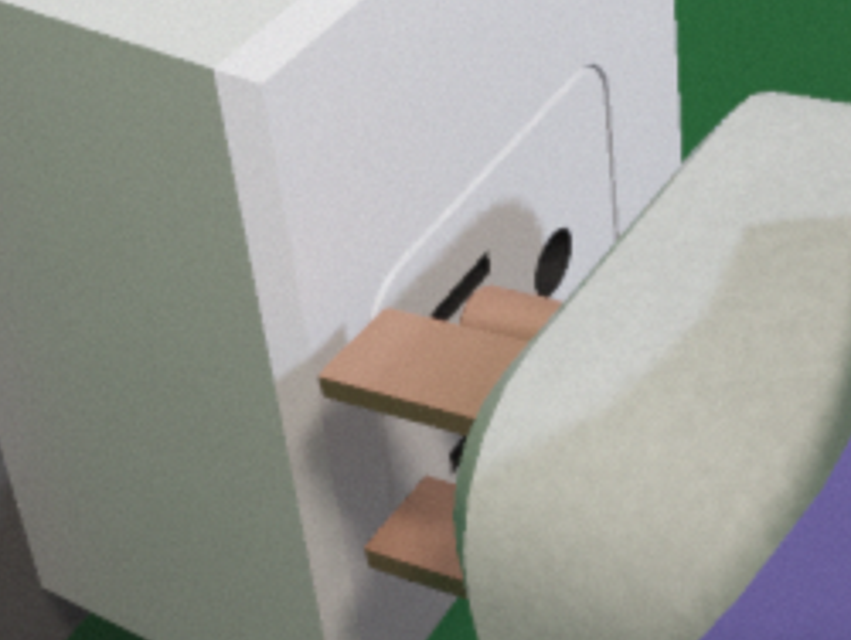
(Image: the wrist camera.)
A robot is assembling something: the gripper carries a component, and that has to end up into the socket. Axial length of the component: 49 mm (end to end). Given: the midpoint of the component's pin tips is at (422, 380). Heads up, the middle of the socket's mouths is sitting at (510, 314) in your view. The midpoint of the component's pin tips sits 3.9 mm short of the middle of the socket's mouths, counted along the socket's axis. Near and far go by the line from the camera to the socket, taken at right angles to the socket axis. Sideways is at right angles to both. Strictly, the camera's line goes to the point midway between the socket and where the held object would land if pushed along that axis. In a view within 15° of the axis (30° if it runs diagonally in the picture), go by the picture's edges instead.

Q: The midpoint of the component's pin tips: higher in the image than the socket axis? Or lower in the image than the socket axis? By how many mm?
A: 5.8 mm lower
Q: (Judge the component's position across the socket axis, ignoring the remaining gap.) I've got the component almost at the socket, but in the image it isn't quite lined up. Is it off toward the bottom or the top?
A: bottom
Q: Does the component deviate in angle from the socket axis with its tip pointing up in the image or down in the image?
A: Down
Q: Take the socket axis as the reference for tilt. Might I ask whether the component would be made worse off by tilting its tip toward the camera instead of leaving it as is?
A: No
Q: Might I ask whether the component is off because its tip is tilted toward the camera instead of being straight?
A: No
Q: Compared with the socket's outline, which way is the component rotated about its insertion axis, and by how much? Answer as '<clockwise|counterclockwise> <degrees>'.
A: clockwise 2.4
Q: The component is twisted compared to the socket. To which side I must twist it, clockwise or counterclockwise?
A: Counterclockwise
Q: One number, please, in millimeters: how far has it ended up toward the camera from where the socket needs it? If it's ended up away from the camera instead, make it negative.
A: +16.3 mm
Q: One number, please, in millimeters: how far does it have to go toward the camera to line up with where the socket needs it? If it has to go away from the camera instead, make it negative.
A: -16.3 mm
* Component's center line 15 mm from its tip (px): (633, 435)
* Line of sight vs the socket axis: 64.0°
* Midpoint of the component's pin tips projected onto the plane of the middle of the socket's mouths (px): (370, 360)
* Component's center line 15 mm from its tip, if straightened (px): (636, 463)
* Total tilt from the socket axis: 7.9°
